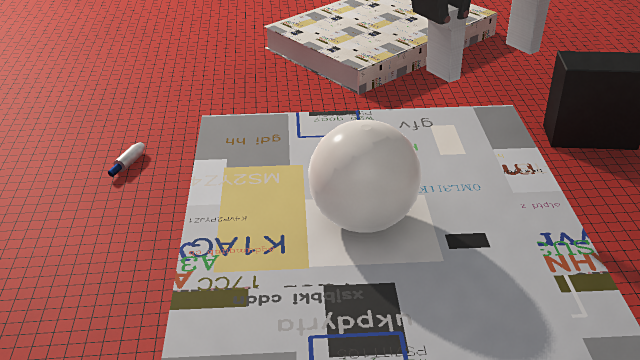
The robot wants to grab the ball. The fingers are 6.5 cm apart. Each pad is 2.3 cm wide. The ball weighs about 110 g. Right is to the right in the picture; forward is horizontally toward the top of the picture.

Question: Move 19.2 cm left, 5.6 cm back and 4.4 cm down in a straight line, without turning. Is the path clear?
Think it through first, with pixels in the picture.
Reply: Path of the gripper's tip: (483, 60) to (200, 161)
Height above the table: 7.2 cm to 2.8 cm
Nothing is in the way.
Answer: Yes.
